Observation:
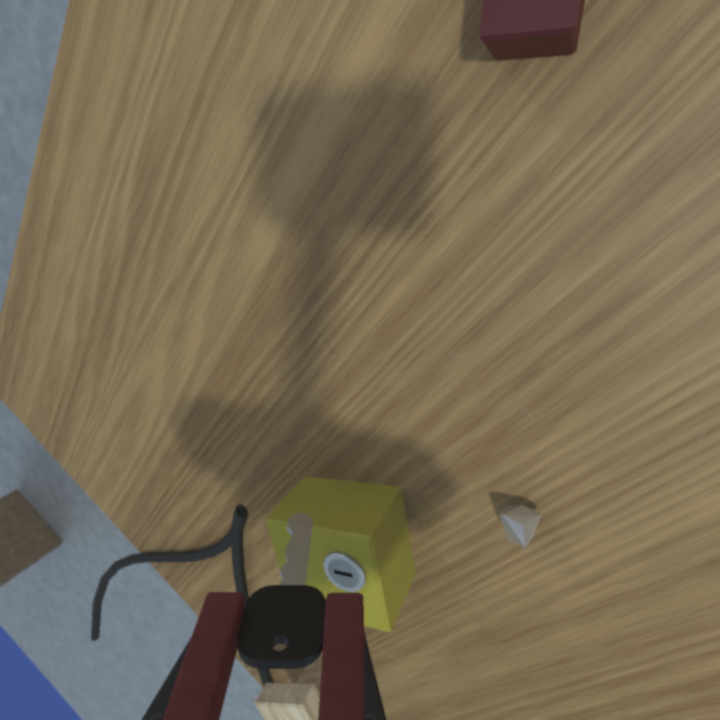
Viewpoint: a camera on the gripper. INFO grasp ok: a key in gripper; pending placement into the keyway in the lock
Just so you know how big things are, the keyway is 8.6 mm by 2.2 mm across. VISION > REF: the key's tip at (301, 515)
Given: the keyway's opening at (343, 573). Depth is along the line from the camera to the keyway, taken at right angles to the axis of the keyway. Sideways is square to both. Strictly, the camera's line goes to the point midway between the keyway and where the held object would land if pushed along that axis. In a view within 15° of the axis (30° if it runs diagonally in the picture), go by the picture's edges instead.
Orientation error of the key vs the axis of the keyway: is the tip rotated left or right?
Left

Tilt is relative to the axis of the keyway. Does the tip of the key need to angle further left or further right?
Further right

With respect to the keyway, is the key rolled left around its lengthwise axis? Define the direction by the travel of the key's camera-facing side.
No

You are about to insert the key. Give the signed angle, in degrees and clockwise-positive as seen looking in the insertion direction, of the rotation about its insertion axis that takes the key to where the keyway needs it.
-12°

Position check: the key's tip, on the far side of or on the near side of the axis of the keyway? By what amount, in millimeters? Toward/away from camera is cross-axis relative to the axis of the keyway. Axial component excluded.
Near side, 34 mm

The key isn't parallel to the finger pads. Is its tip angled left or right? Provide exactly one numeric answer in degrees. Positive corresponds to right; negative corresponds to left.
0

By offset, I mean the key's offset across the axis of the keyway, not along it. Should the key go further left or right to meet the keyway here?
right

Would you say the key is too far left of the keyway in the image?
Yes

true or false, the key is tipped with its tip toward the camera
false

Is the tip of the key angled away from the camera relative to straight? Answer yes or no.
yes
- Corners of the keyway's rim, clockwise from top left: (333, 569), (352, 573), (353, 577), (334, 573)
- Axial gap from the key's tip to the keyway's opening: 18 mm
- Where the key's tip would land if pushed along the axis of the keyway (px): (326, 485)
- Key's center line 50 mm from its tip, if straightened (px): (197, 638)
